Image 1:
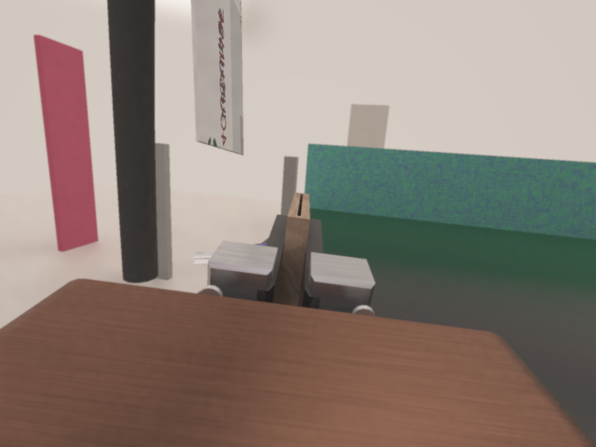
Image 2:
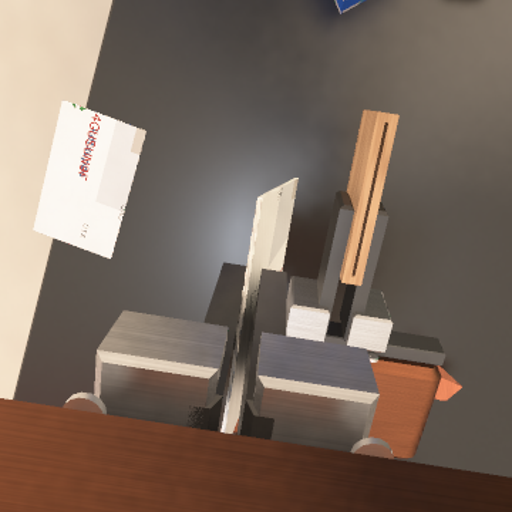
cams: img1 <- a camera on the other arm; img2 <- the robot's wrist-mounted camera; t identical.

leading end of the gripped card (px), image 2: (282, 259)
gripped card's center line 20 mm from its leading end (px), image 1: (224, 87)
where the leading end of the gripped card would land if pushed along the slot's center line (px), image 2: (282, 247)
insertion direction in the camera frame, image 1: [-0.13, 0.97, 0.23]
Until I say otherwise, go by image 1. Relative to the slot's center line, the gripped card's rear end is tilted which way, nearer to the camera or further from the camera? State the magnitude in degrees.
5° further
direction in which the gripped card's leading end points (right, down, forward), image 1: [-0.01, 0.99, 0.16]
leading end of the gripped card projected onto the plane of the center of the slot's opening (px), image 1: (222, 201)
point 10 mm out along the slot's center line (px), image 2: (373, 208)
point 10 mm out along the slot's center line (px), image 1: (303, 178)
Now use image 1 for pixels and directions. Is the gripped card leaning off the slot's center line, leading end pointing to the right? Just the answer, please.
yes
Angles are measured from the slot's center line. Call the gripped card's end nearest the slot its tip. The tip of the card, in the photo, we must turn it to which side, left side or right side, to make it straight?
left
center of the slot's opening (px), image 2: (369, 202)
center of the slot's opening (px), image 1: (300, 202)
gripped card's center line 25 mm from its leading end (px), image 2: (274, 275)
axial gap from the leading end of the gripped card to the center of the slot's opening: 18 mm
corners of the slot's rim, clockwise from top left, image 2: (384, 125), (387, 126), (355, 274), (352, 273)
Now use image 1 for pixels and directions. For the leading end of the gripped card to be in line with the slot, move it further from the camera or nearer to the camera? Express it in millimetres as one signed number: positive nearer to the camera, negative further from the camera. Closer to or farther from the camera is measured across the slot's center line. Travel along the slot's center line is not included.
-17
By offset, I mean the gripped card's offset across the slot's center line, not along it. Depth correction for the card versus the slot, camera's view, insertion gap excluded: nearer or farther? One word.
farther
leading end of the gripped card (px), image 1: (226, 150)
